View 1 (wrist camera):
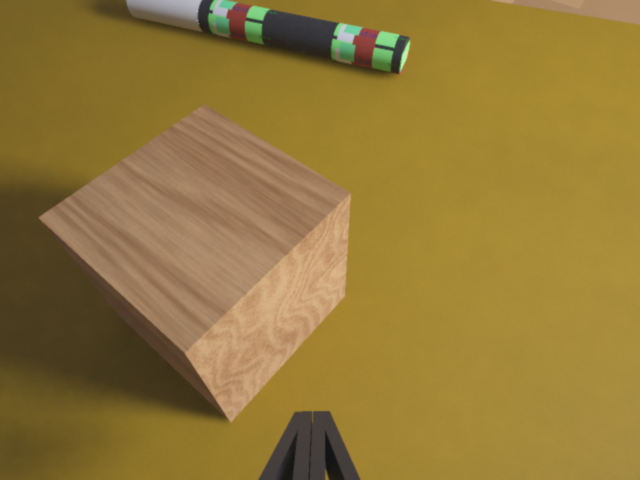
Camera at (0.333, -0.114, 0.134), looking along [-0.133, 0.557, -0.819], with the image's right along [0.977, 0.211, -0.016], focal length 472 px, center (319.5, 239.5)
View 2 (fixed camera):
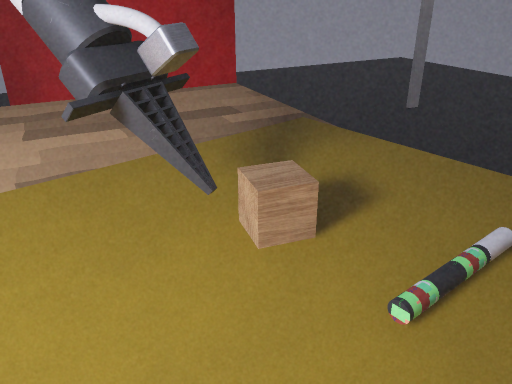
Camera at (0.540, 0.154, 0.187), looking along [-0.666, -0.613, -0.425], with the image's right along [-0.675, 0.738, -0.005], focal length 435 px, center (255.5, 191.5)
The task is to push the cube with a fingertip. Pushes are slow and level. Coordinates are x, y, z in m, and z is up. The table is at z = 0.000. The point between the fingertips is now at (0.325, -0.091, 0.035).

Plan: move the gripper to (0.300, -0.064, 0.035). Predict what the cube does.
It slides along with almost no turn.
